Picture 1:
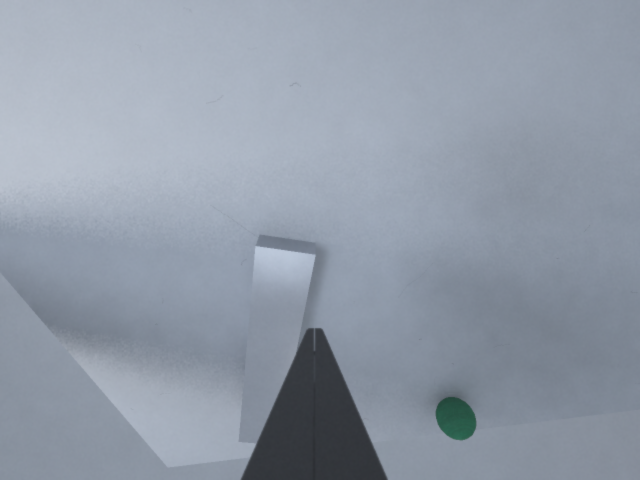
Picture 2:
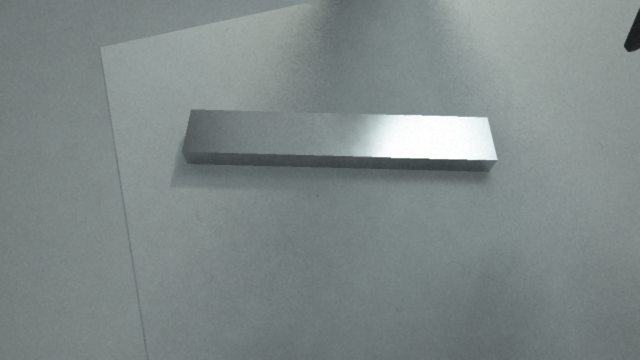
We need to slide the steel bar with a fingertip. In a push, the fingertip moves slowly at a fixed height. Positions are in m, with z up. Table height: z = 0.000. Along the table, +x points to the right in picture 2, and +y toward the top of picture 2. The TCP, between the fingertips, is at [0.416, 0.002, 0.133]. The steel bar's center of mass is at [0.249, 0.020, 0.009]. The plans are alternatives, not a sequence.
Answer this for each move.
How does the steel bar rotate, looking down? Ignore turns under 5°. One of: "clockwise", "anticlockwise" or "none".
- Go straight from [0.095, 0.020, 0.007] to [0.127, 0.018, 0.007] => none
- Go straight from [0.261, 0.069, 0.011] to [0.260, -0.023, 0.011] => clockwise
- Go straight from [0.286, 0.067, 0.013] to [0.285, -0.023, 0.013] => clockwise
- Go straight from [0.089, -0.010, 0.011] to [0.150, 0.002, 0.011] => none
